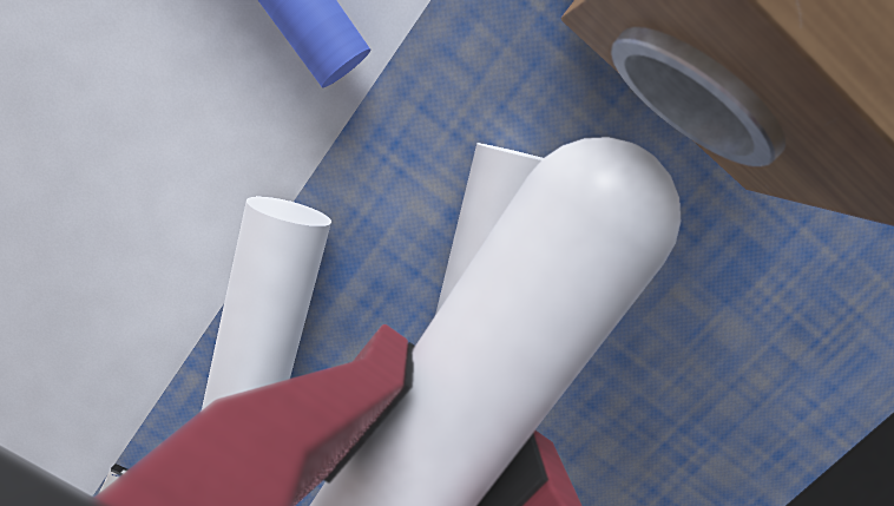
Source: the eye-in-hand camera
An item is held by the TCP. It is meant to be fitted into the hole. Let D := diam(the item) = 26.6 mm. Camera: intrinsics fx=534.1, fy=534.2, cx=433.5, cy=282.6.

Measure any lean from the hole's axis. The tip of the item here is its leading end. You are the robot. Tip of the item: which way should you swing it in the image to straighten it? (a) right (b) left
a
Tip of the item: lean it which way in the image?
Right
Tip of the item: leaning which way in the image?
Left
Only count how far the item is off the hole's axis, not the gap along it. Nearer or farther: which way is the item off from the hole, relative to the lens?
Nearer
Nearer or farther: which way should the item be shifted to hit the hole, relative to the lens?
Farther
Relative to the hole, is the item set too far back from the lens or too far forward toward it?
Too far forward toward the lens, 8.8 mm.
